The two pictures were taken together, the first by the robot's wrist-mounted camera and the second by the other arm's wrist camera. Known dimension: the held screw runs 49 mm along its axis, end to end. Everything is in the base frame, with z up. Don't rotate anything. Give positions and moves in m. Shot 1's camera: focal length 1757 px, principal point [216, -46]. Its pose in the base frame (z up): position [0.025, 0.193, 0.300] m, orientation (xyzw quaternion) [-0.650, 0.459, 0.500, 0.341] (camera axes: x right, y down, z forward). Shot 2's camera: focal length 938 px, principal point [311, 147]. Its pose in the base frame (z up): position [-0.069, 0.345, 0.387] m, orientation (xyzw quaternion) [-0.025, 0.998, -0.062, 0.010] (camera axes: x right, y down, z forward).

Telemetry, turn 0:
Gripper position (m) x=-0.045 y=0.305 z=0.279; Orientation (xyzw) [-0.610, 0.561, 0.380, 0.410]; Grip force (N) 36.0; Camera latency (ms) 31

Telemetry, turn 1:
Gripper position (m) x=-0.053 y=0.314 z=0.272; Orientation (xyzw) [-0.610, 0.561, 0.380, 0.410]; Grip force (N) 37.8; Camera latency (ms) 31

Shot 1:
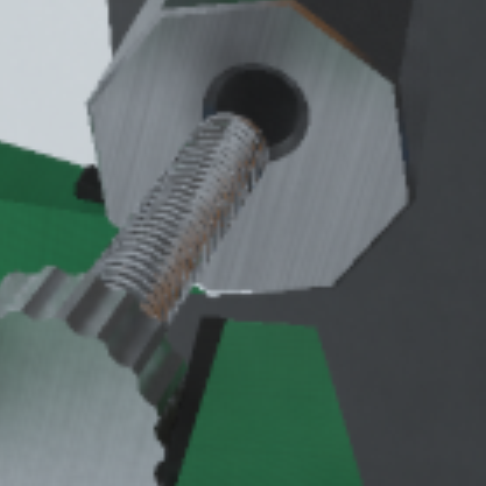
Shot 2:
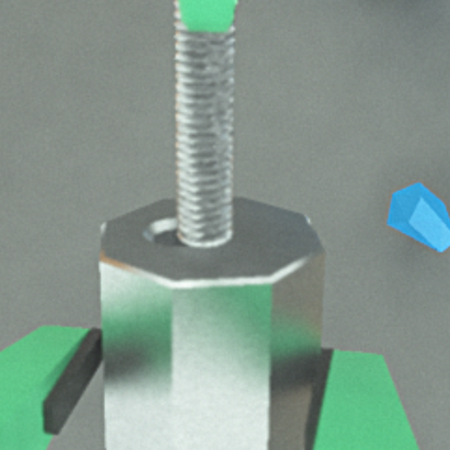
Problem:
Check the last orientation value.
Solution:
[-0.610, 0.561, 0.380, 0.410]
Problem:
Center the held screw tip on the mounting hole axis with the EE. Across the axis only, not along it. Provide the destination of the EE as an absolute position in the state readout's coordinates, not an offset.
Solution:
x=-0.049 y=0.313 z=0.270
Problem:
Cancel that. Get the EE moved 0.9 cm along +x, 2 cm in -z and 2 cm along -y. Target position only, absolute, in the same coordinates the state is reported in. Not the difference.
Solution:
x=-0.044 y=0.294 z=0.252
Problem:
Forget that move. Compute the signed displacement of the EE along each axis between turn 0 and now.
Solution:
x=-0.008 y=0.009 z=-0.007
